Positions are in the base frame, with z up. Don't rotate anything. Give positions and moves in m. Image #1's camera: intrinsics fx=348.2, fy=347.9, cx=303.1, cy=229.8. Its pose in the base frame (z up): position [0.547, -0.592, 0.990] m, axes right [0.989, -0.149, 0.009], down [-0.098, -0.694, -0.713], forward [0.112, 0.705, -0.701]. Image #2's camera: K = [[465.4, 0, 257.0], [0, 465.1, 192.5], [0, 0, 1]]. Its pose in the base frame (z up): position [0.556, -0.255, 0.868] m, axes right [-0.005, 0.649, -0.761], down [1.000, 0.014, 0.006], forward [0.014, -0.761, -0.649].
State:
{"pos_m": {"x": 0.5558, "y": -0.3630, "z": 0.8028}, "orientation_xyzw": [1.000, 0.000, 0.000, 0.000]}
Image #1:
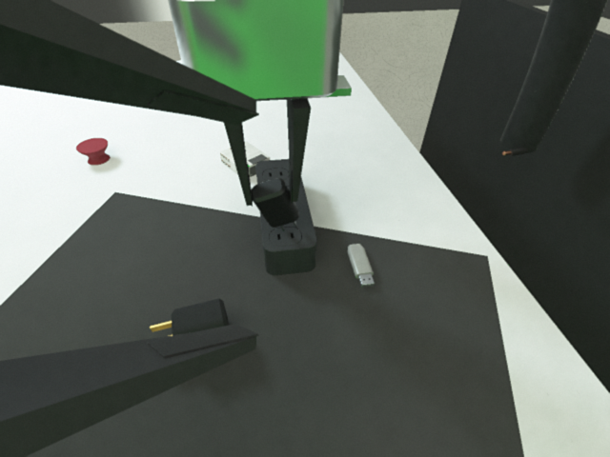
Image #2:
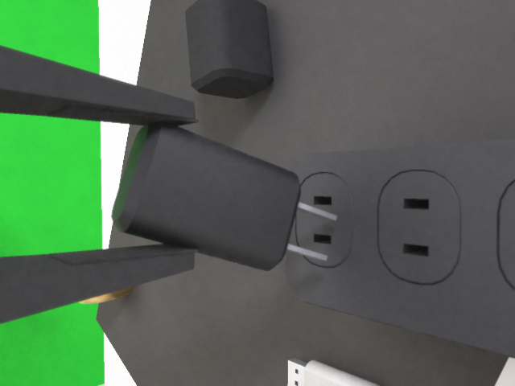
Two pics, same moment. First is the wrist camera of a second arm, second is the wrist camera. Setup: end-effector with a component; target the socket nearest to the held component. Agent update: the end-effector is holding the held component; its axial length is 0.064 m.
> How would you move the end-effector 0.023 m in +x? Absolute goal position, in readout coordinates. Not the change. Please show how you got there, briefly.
Now at {"x": 0.5558, "y": -0.3630, "z": 0.8028}
Move by {"x": 0.0230, "y": 0.0000, "z": 0.0000}
x: 0.5558 + 0.0230 = 0.5788
y: -0.3630 + 0.0000 = -0.3630
z: 0.8028 + 0.0000 = 0.8028
Answer: {"x": 0.5788, "y": -0.3630, "z": 0.8028}

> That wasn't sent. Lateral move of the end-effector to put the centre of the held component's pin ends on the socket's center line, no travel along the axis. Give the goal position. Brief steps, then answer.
Now at {"x": 0.5558, "y": -0.3630, "z": 0.8028}
Move by {"x": -0.0050, "y": -0.0067, "z": 0.0000}
x: 0.5558 - 0.0050 = 0.5508
y: -0.3630 - 0.0067 = -0.3697
z: 0.8028 + 0.0000 = 0.8028
Answer: {"x": 0.5508, "y": -0.3697, "z": 0.8028}
